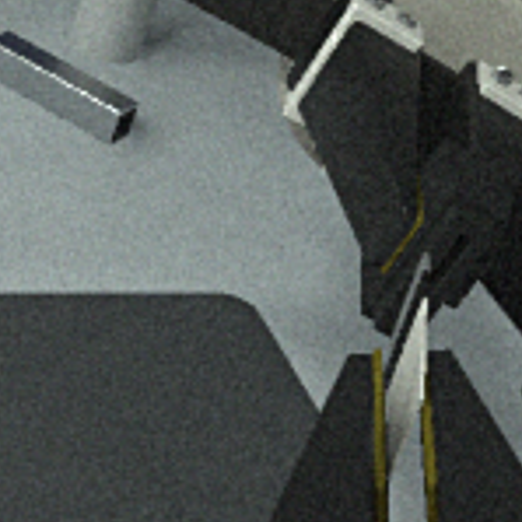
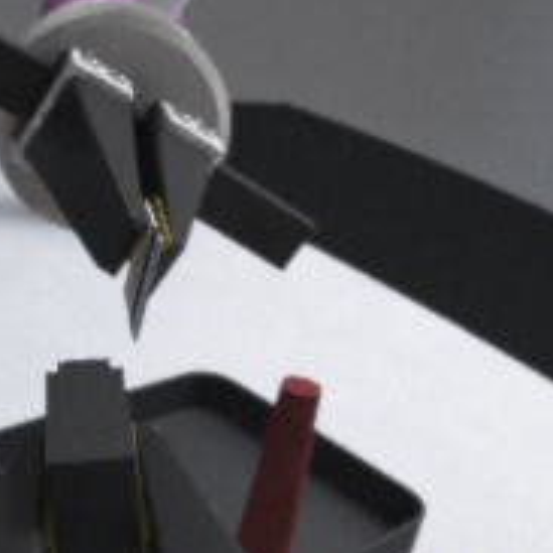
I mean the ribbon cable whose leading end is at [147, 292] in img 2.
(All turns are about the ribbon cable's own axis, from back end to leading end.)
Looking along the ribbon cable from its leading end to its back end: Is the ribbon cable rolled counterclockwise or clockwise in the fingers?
counterclockwise
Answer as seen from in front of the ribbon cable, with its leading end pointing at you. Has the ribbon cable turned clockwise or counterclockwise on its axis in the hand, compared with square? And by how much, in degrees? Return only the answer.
counterclockwise, 19 degrees
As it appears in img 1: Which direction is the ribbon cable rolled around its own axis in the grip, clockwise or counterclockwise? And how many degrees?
clockwise, 19 degrees
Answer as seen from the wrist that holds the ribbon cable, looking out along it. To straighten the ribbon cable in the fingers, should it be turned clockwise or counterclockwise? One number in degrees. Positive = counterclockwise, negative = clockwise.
19
